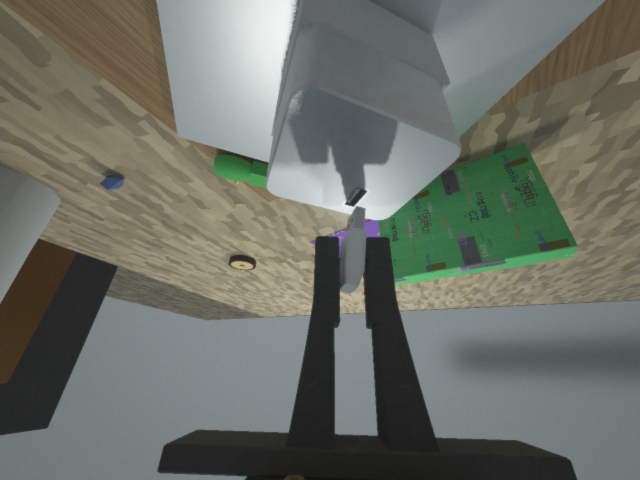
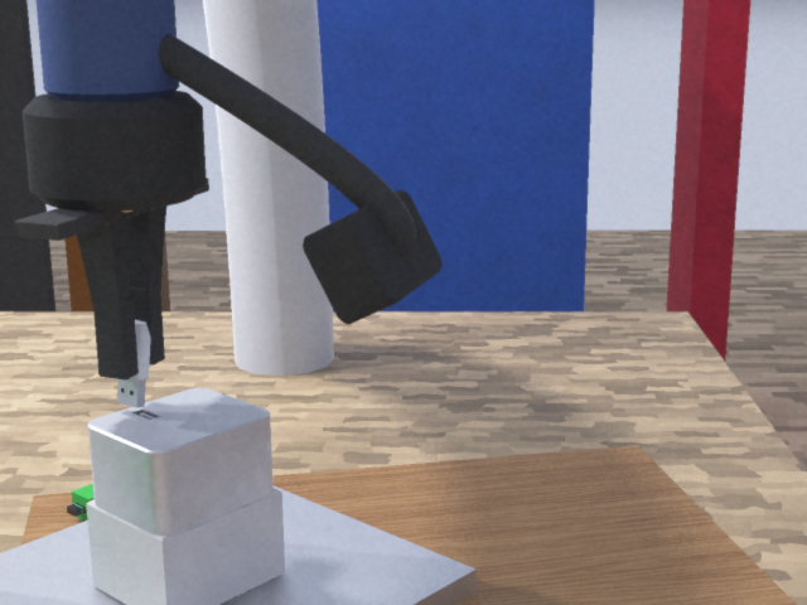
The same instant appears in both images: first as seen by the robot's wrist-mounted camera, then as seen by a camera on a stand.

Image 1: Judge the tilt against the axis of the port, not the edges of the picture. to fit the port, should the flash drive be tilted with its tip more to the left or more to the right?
left
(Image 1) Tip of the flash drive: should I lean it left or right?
Left.
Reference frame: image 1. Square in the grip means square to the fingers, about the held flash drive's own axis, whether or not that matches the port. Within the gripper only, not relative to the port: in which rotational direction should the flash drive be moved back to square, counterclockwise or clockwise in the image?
Counterclockwise
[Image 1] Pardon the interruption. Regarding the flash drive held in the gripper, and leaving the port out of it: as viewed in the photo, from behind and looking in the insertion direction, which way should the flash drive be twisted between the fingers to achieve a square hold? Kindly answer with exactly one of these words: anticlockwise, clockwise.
anticlockwise
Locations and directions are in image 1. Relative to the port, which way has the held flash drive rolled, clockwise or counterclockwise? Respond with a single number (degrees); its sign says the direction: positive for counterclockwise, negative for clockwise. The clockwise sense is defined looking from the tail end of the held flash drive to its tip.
9
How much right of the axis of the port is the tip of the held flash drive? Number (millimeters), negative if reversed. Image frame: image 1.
0.1
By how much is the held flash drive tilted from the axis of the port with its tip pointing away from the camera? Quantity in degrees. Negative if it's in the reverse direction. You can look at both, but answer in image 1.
4
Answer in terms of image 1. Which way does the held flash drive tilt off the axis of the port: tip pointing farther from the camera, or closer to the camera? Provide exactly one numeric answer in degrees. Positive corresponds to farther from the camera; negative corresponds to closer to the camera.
4
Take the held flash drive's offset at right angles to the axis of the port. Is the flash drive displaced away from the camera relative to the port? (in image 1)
Yes
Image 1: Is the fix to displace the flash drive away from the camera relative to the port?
No
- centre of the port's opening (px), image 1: (355, 198)
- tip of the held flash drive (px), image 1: (356, 214)
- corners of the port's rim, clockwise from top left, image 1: (357, 187), (368, 190), (353, 207), (343, 204)
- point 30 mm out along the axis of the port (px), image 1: (358, 262)
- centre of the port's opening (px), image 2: (146, 414)
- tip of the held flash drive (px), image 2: (130, 404)
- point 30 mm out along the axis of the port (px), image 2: (141, 345)
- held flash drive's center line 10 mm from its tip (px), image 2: (131, 380)
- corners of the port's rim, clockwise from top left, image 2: (131, 412), (142, 409), (160, 416), (150, 420)
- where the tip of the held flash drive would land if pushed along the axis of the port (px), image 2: (131, 413)
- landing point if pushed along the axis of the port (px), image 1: (356, 206)
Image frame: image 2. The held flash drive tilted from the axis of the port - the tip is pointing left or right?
left
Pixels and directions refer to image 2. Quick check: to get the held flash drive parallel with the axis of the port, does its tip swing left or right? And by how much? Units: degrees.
right, 7 degrees
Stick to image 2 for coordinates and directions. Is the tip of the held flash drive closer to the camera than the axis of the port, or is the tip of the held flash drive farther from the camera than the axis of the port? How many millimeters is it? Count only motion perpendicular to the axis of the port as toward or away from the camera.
farther, 2.8 mm
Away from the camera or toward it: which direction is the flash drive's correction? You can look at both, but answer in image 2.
Toward the camera.
